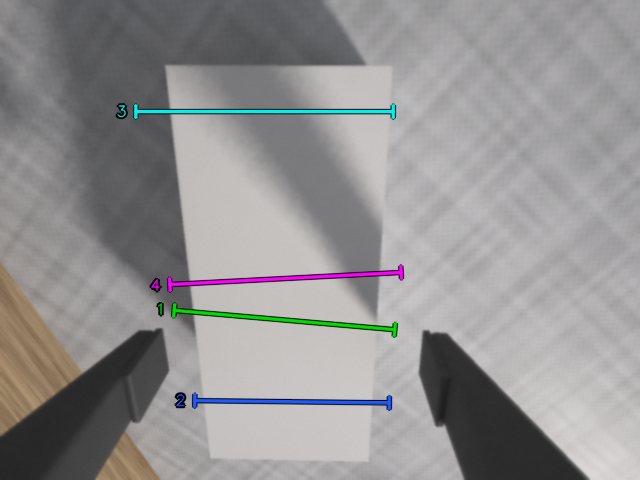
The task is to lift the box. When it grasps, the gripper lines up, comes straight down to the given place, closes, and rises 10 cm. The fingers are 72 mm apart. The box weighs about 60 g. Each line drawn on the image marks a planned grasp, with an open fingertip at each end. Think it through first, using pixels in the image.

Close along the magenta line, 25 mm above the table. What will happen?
Open fingertips: [169, 284] and [401, 272]
Way in: clear.
The fingers overlap it by 16 mm from their tips.
Width at the pads: 50 mm
Once gripped, the pads press on it head-on.
Weight: about 60 g
Center of mass: [291, 267], 2 mm horizontally from the middle of where it's gripped
The pads can hold that.
Answer: It's held firmly, and lifts cleanly.
